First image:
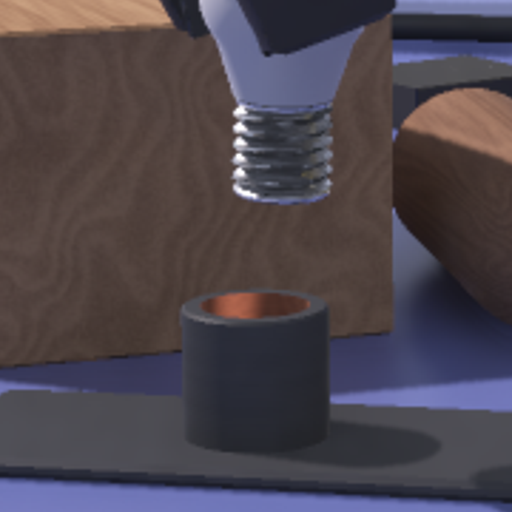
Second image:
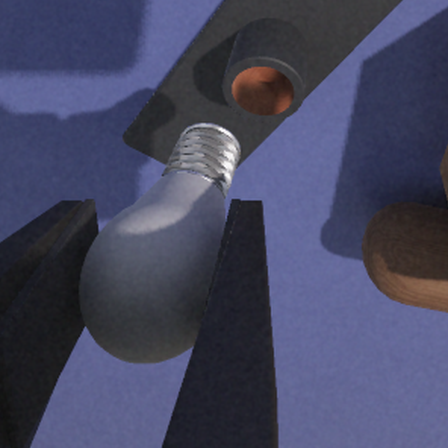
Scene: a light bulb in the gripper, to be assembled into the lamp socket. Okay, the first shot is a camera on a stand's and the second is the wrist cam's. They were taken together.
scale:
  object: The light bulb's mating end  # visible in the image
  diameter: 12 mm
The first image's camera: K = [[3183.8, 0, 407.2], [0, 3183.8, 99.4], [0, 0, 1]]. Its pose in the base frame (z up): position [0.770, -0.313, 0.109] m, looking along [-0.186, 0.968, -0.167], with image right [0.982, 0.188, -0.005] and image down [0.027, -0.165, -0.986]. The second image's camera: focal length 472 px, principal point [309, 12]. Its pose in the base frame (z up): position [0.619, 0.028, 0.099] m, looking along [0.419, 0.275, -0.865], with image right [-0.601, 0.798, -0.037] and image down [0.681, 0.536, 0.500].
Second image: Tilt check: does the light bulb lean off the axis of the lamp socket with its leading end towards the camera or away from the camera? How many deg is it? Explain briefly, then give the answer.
If it were straight, the light bulb would be seen about 47° from end-on
It's seen about 49° from end-on
Its tail end leans 49 - 47 = 2° away from the camera, so its leading end points towards the camera
Final answer: Towards, 2°
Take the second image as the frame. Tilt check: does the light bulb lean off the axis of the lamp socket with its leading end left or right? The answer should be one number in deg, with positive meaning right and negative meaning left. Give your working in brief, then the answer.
Leading end at [211, 144]
30 mm back along its center line: [145, 308]
If it were straight, that would be at [162, 310]
The difference has a component of 17.4 px left
At about 7.52 px/mm, that's 17.4 / 7.52 = 2.3 mm
Its tail end leans asin(2.3 / 30) = 4° that way, so its leading end points right
Final answer: +4
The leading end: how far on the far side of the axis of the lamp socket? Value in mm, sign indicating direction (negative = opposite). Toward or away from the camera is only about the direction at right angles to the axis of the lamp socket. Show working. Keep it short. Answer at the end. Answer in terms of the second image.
The second image: leading end at [211, 144], lamp socket at [263, 91]
The first image: leading end at [281, 192], lamp socket at [255, 305]
Let g be the gap along the axis, d the offset away from the second image's camera, and s the offset to the right in the second image
s ≈ -7.8 mm
In the second image it looks 11.3 mm out along the axis: 0.65 g + 0.76 d + 0.04 s = 11.3
In the first image it looks 13.4 mm out along the axis: 0.97 g + 0.04 d + 0.23 s = 13.4
Solving: g = 15.6 mm, d = 2.0 mm
Final answer: +2.0
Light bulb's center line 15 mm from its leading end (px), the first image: [284, 70]
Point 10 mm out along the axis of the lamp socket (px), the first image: [254, 225]
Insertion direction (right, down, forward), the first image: [0.00, 0.99, 0.17]
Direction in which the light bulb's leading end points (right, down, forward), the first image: [-0.03, 0.97, 0.24]
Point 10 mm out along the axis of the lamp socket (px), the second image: [257, 124]
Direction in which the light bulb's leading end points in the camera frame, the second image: [0.12, -0.50, 0.86]
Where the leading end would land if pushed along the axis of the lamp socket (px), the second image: [226, 91]
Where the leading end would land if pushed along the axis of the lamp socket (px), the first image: [283, 318]
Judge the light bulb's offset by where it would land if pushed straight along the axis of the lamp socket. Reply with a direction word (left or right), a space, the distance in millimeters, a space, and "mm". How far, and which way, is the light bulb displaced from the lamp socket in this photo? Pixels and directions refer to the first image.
right 3.4 mm
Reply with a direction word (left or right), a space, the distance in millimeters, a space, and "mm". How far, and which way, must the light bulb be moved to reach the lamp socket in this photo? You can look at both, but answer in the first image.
left 3.4 mm
